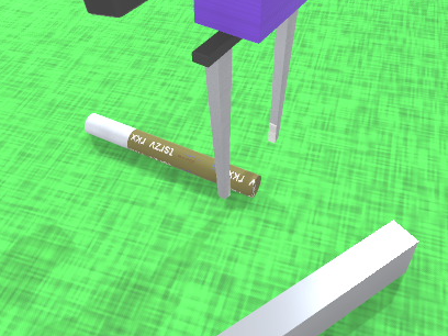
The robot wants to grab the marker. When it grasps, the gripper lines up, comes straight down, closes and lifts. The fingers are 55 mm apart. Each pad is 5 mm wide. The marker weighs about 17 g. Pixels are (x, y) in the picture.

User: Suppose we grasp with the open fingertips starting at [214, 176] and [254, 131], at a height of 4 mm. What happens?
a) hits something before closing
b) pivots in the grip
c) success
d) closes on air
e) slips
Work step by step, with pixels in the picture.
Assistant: Way in: a finger hits the marker at [211, 162].
Answer: a
